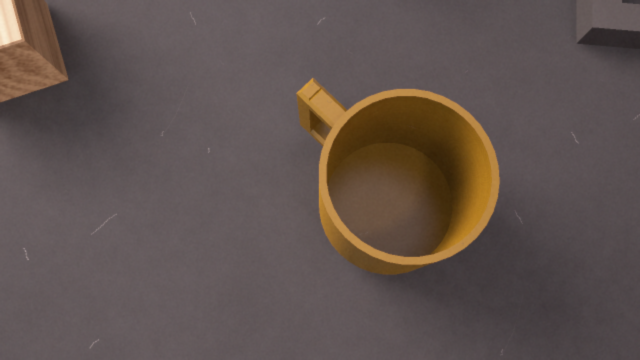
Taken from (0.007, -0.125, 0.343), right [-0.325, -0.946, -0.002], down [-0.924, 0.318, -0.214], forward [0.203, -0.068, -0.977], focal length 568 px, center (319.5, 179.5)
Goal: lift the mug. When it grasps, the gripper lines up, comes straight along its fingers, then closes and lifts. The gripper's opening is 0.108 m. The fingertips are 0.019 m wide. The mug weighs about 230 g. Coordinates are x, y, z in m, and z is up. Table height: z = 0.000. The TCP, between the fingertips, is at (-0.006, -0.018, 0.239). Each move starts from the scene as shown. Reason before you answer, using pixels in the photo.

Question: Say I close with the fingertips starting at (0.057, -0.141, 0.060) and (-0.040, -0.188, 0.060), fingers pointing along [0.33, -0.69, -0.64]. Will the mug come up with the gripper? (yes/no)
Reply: Open fingertips: (317, 196) and (476, 354)
Their height above the table: 0.060 m
Way in: a finger hits the mug at (320, 189).
Answer: no

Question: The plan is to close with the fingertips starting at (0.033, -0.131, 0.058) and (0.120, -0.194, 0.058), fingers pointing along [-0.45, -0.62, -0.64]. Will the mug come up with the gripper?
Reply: Open fingertips: (315, 250) and (374, 57)
Their height above the table: 0.058 m
Way in: clear.
The fingers overlap it by 0.032 m from their tips.
Width at the pads: 0.068 m
Once gripped, the pads press on it head-on.
Weight: about 230 g
Center of mass: (387, 186)
The pads can hold that.
Answer: Yes.
